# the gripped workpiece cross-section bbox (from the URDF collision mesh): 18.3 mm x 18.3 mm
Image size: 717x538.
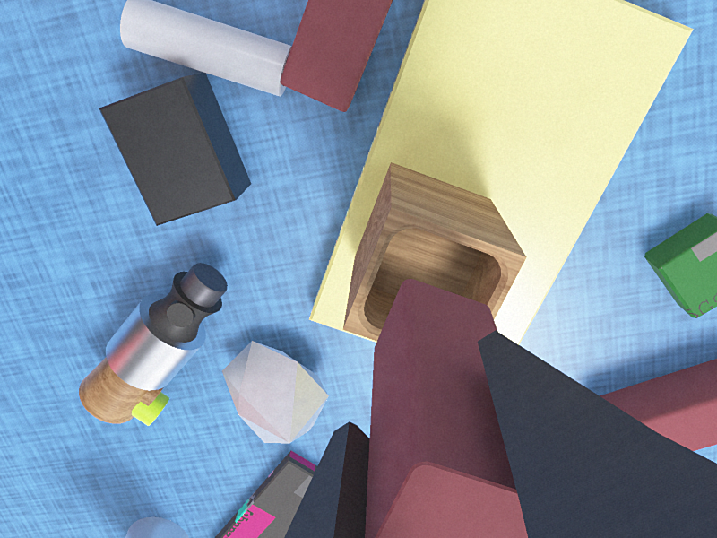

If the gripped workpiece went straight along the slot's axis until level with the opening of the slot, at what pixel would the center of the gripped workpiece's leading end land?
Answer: (427, 305)

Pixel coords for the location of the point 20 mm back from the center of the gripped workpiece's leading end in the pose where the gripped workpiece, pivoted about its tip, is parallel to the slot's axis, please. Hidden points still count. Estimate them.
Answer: (439, 390)

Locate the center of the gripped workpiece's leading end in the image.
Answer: (431, 330)

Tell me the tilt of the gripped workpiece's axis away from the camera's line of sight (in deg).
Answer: 30°

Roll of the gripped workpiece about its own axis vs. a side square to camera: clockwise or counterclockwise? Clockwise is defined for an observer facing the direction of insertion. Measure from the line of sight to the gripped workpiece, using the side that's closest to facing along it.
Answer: Clockwise

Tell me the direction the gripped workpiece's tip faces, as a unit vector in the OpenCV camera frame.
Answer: [0.05, -0.39, 0.92]

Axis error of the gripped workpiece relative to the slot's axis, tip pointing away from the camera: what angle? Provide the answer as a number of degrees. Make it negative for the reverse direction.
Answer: 0

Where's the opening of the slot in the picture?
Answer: (431, 294)

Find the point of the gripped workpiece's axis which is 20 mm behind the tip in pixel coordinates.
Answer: (439, 390)

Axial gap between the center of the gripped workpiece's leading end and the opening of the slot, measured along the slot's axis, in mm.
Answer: 11 mm

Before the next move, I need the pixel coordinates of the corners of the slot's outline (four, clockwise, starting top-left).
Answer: (398, 223), (510, 263), (461, 359), (357, 324)

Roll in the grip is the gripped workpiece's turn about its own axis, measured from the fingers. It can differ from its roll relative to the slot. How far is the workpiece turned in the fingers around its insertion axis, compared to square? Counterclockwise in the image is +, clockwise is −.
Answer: 32°

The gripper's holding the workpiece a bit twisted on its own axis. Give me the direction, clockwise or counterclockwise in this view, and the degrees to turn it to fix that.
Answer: Clockwise, 32°

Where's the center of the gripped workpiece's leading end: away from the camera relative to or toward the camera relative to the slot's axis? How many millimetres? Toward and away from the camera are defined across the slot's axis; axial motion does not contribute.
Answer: Away, 2 mm

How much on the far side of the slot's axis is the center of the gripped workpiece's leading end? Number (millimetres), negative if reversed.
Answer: 2
